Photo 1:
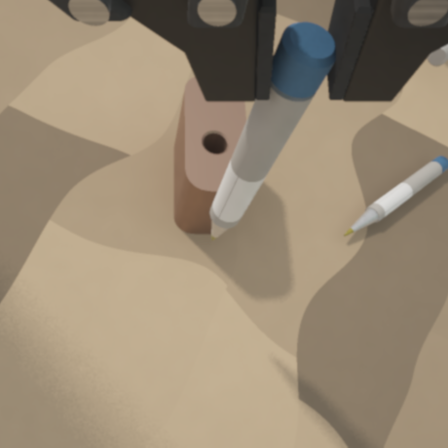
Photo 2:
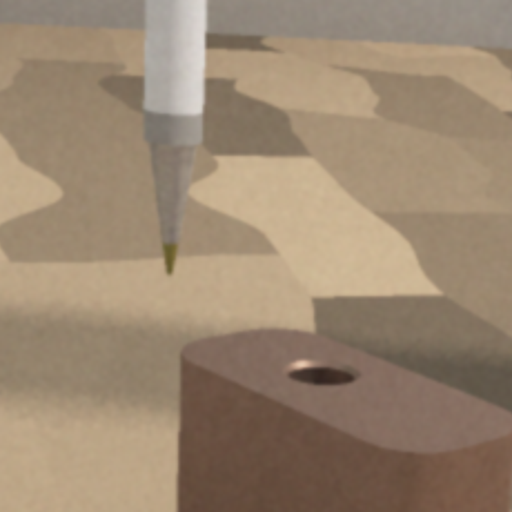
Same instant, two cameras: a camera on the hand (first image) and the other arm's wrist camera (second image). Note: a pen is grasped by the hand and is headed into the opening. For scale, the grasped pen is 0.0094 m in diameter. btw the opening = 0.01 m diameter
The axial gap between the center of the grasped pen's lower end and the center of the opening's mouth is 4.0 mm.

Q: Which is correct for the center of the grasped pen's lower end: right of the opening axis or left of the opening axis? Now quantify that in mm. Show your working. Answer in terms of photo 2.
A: Leading end at [169, 274], opening at [321, 372]
Gap along the axis ≈ 4.0 mm
Pushed straight in, it lands at [168, 297]
Its miss has a component of 155.2 px left
Scale that way ≈ 6.37 px/mm
Offset = 155.2 / 6.37 = 24.4 mm
Answer: left, 24.4 mm
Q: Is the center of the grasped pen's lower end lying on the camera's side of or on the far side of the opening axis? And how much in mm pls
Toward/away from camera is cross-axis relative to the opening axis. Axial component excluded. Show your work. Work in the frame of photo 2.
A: Photo 2: leading end at [169, 274], opening at [321, 372]
Photo 1: leading end at [212, 239], opening at [215, 142]
Let g be the gap along the axis, d the offset away from photo 2's camera, and s the offset to the right in photo 2
s ≈ -24.3 mm
In photo 2 it looks 14.7 mm out along the axis: 0.95 g + 0.32 d + 0.02 s = 14.7
In photo 1 it looks -31.9 mm out along the axis: 0.59 g - 0.76 d + 0.29 s = -31.9
Solving: g = 3.9 mm, d = 35.8 mm
Answer: far side, 35.8 mm
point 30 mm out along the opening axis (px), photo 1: [232, 92]
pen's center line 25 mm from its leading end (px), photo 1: [227, 210]
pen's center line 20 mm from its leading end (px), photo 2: [172, 155]
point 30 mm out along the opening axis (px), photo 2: [333, 173]
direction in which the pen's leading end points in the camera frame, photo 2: [-0.09, 0.94, 0.32]
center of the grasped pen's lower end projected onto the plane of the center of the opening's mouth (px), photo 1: [210, 243]
